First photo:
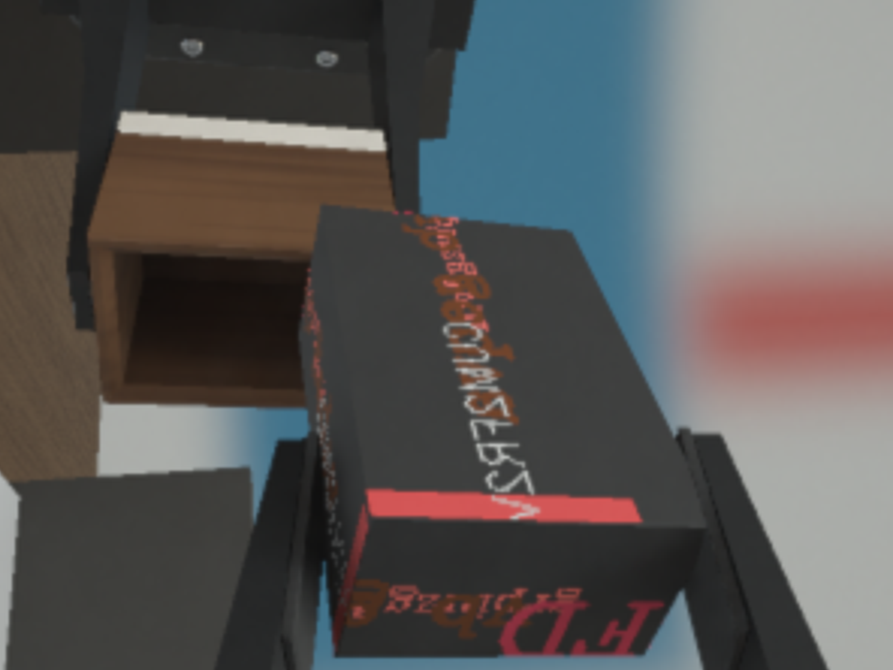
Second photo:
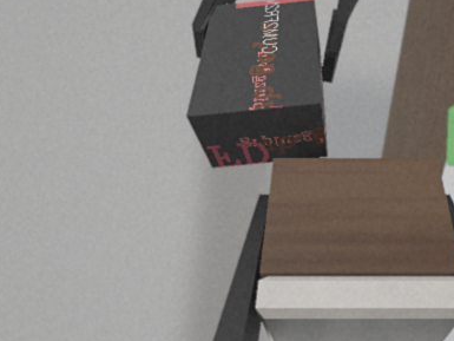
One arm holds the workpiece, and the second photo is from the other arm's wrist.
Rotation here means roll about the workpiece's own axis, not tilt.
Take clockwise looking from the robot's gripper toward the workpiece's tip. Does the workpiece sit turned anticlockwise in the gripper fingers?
no
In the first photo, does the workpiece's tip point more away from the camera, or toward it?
away
